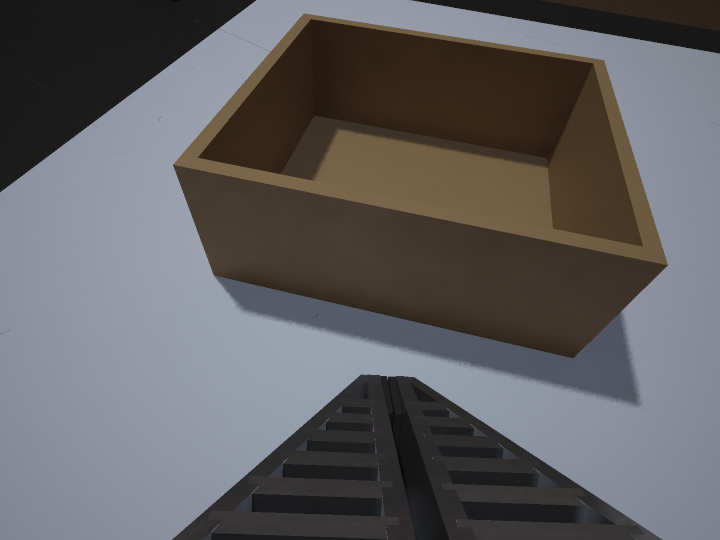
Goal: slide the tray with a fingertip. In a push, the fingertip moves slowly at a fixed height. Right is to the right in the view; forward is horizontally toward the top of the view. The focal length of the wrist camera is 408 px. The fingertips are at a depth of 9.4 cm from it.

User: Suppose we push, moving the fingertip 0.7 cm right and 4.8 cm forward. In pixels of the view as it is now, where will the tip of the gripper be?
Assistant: [403, 252]

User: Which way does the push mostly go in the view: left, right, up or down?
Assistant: up

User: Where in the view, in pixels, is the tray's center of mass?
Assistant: [417, 175]

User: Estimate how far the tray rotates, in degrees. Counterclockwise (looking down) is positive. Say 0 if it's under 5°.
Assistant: 0

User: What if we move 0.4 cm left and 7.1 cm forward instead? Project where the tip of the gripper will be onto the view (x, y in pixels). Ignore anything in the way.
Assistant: [364, 199]

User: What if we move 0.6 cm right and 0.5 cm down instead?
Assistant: [408, 416]

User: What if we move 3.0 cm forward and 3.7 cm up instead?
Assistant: [397, 200]

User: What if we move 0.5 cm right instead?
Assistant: [408, 409]
